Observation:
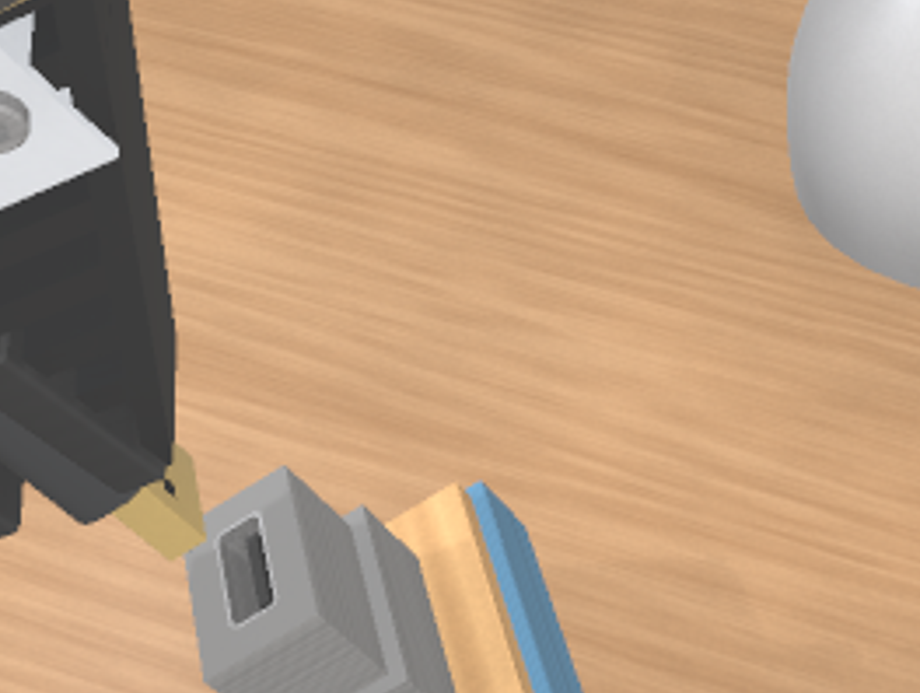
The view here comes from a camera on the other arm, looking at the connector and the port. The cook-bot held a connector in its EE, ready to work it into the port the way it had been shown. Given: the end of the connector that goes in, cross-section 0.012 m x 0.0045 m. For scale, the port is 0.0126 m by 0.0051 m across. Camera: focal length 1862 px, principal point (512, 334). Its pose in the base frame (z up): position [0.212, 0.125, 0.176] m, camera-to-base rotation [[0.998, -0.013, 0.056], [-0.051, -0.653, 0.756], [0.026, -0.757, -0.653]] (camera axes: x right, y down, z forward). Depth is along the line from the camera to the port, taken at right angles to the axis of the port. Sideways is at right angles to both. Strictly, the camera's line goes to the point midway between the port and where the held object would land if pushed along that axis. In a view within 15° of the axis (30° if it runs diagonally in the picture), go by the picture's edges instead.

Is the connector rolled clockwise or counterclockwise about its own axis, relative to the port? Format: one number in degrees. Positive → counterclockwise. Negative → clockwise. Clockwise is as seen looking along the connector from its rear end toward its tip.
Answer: 0

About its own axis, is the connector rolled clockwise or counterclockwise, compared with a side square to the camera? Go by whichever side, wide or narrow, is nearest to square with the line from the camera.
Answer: clockwise

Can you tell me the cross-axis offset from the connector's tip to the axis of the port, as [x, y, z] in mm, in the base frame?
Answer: [0.8, -1.9, 0.2]

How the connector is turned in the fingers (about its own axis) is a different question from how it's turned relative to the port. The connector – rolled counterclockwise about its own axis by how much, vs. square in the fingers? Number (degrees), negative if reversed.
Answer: 14

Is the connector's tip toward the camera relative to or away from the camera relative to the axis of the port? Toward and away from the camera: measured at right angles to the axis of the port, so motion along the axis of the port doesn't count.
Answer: away

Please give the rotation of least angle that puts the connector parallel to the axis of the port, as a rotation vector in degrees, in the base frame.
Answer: [0, 0, 0]

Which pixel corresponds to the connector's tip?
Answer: (182, 509)

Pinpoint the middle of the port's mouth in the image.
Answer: (245, 569)

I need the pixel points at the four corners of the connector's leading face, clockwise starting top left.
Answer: (158, 478), (193, 456), (208, 541), (171, 564)

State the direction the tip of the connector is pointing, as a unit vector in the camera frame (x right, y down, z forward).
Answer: [0.49, 0.57, 0.66]

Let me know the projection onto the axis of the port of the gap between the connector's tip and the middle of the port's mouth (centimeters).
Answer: 1.0 cm

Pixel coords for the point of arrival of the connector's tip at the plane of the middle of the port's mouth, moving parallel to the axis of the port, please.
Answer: (239, 557)
